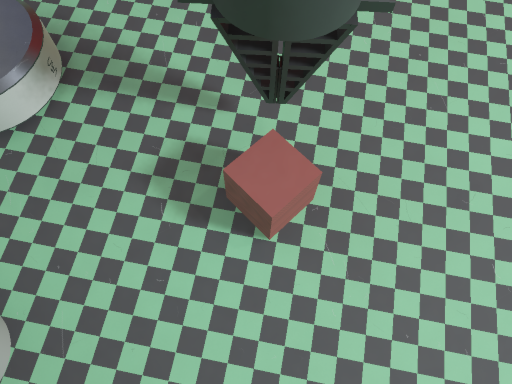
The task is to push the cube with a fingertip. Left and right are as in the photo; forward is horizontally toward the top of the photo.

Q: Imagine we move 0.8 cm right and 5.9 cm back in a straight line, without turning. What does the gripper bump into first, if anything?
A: The cube
